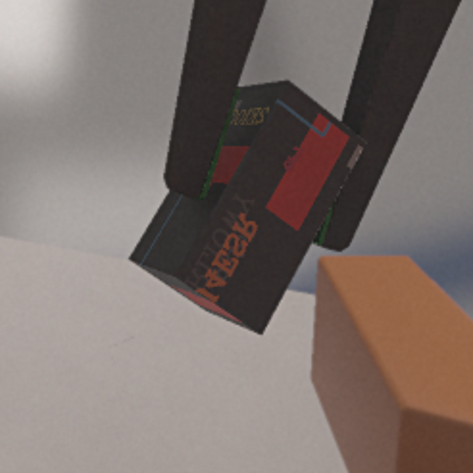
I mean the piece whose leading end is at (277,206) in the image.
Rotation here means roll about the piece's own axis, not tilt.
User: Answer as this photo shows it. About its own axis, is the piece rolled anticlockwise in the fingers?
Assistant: No
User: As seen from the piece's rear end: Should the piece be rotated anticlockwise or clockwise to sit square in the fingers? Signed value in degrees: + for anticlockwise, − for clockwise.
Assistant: -14
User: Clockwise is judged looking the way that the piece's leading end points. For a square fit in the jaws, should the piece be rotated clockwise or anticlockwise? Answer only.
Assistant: Clockwise
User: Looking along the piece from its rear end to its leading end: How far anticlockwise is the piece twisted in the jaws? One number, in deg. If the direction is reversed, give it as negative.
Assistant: +14
